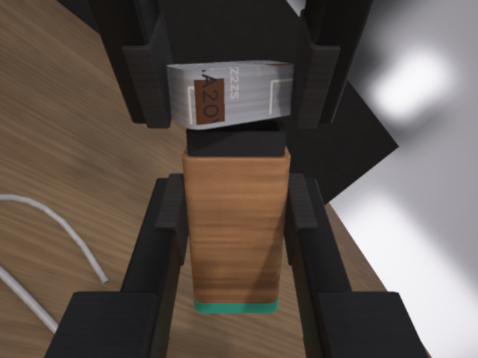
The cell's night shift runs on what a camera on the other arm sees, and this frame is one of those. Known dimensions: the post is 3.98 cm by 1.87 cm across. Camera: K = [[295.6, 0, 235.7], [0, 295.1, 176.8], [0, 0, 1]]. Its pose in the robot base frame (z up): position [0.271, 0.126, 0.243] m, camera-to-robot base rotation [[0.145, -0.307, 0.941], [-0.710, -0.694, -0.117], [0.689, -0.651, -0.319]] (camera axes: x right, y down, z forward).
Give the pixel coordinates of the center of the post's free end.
(236, 125)

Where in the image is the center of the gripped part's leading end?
(232, 115)

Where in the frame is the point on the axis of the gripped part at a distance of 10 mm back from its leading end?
(232, 89)

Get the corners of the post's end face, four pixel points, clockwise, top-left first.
(191, 119), (281, 119), (287, 132), (184, 132)

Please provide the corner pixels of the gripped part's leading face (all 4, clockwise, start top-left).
(167, 116), (261, 104), (296, 114), (191, 131)

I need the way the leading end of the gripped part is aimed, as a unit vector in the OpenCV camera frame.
[0.00, 0.90, 0.43]

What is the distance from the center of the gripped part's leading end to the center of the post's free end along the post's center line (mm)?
5.1

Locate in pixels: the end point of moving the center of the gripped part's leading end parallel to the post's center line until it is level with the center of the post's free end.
(232, 128)

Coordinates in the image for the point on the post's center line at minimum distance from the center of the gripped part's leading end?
(236, 113)

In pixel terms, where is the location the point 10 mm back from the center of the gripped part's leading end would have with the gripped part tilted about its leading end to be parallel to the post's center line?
(232, 89)

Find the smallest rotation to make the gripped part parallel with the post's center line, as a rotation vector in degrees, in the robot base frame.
[0, 0, 0]

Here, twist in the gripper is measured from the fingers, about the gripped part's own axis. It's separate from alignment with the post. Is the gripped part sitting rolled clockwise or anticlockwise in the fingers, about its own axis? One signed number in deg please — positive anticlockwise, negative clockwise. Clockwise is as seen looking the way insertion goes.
+31

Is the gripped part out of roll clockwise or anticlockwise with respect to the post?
anticlockwise

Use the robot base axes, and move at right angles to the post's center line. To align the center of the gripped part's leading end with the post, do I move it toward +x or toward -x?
+x

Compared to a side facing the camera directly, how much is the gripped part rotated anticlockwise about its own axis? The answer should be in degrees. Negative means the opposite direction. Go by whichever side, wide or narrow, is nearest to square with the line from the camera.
+30

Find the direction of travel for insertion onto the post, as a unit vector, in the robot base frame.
[0.13, -0.68, -0.73]

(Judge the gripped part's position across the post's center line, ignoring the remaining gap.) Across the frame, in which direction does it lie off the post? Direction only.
left

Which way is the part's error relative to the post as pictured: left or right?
Left

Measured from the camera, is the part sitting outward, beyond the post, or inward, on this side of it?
Inward
